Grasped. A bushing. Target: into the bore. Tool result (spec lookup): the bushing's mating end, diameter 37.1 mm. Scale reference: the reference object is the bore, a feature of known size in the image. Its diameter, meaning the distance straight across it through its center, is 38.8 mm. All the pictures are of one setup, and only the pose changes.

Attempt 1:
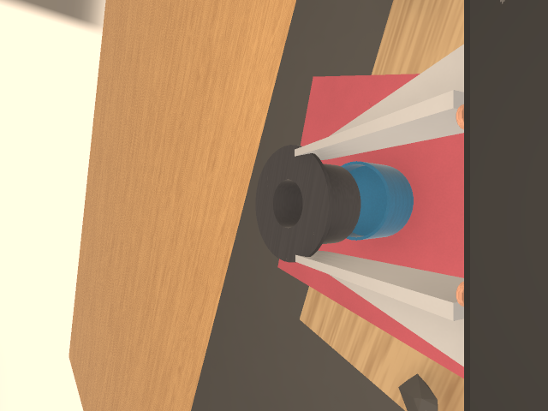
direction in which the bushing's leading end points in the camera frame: [0.81, 0.00, 0.59]

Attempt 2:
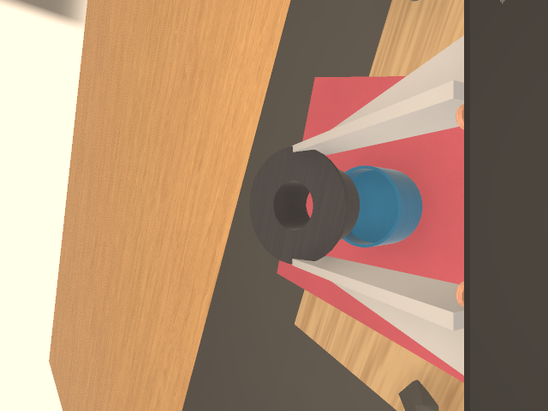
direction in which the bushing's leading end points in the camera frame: [0.64, -0.01, 0.77]

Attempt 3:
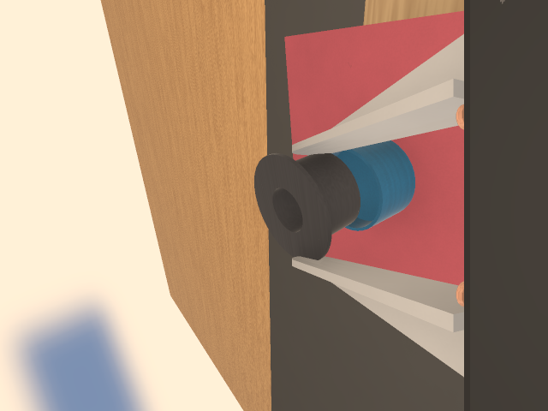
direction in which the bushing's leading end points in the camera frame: [0.80, -0.37, 0.47]

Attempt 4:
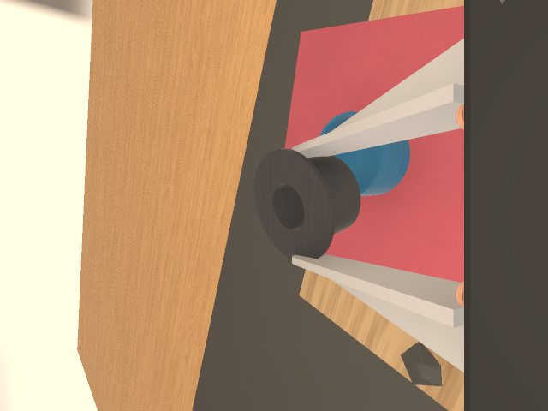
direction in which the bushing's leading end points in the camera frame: [0.78, -0.26, 0.57]

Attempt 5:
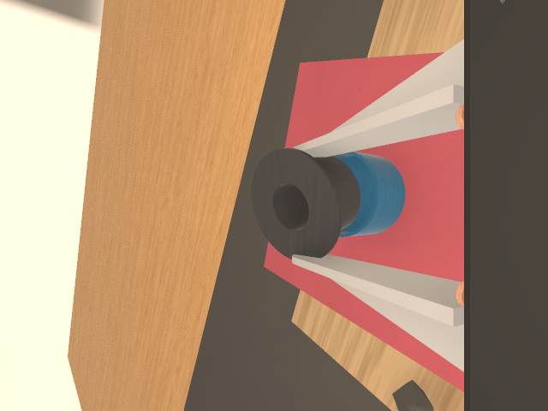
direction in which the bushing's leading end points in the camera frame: [0.71, -0.25, 0.66]

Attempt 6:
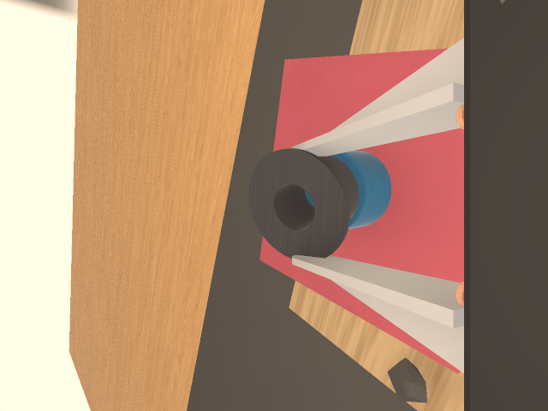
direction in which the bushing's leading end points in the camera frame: [0.60, -0.30, 0.74]

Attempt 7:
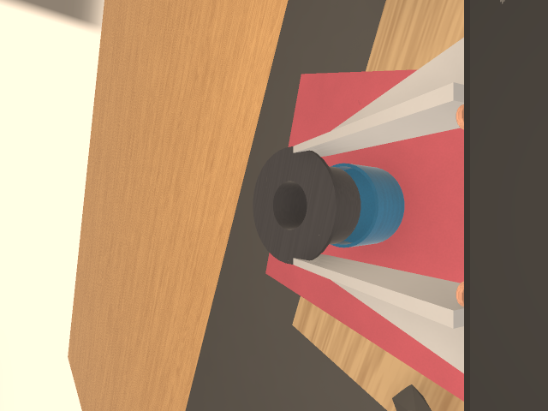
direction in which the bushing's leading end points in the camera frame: [0.75, 0.00, 0.66]

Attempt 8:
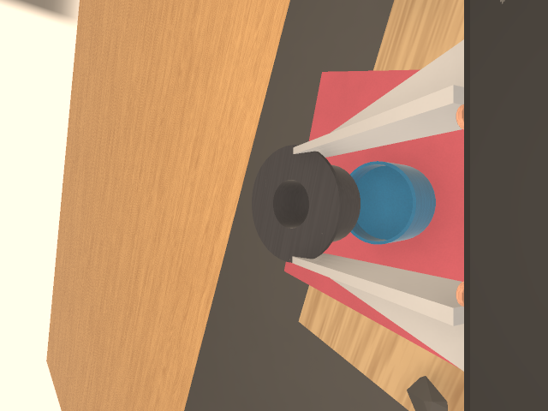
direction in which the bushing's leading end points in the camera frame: [0.71, -0.01, 0.70]
